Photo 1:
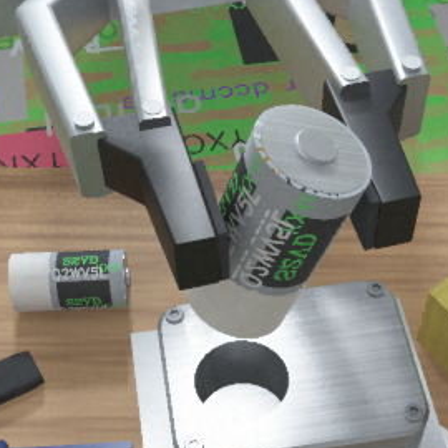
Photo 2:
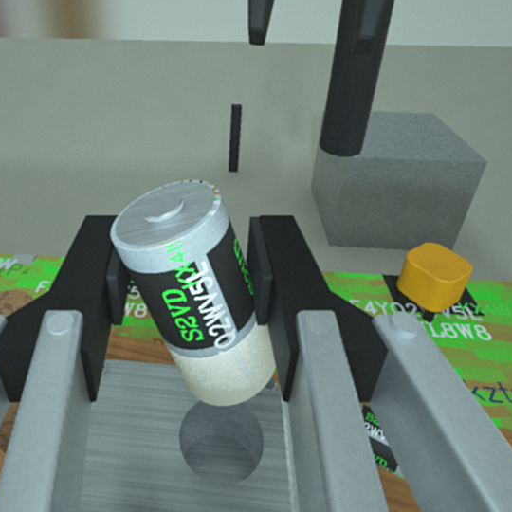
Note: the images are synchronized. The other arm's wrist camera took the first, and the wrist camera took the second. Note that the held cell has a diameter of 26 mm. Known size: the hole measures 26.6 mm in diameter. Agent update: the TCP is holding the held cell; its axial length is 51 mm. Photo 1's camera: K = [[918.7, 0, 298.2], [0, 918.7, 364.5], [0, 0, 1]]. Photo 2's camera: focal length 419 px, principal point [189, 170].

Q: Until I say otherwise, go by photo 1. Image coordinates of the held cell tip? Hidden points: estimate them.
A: [235, 296]
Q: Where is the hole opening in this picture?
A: [241, 379]
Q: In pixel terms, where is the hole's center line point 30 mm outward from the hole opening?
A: [240, 315]
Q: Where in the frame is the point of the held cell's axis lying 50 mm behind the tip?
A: [315, 149]
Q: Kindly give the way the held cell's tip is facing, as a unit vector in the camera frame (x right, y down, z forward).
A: [-0.37, 0.54, 0.76]
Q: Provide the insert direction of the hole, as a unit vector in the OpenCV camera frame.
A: [-0.04, 0.55, 0.84]
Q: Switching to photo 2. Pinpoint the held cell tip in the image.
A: [229, 360]
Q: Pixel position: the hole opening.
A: [221, 436]
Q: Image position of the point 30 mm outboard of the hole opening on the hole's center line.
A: [225, 377]
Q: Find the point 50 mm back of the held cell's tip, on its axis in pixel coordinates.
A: [164, 210]
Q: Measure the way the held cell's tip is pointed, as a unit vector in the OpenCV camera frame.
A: [0.33, 0.85, 0.41]
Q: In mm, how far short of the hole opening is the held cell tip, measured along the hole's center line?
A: 38 mm
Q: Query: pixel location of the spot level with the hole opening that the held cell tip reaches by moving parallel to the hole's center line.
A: [224, 437]
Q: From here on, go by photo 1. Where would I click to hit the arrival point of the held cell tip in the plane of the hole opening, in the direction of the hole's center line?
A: [238, 379]
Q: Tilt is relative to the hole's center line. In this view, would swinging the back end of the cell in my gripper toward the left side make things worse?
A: No
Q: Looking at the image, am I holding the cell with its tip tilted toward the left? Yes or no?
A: Yes
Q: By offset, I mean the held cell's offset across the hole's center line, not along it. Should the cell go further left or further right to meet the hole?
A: right
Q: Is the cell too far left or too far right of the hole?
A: left
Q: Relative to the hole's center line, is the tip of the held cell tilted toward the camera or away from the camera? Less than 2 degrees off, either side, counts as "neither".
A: neither
